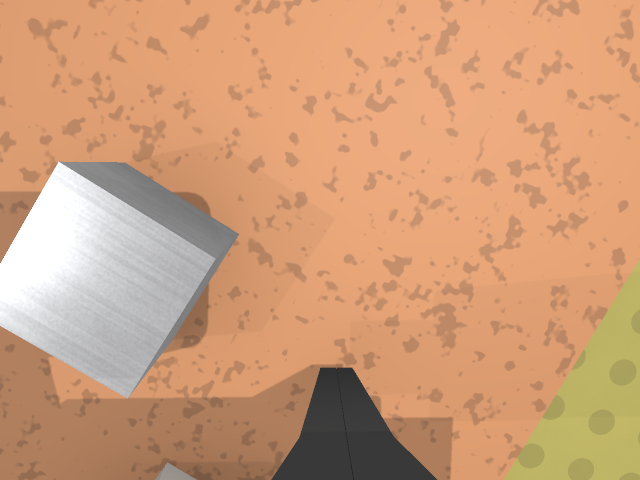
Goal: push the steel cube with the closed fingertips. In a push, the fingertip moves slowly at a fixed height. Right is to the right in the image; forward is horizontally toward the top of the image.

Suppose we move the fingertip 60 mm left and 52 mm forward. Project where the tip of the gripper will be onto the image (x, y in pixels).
(152, 228)

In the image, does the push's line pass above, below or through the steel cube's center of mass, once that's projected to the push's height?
Above it

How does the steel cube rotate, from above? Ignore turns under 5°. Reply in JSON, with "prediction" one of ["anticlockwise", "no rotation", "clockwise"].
{"prediction": "anticlockwise"}
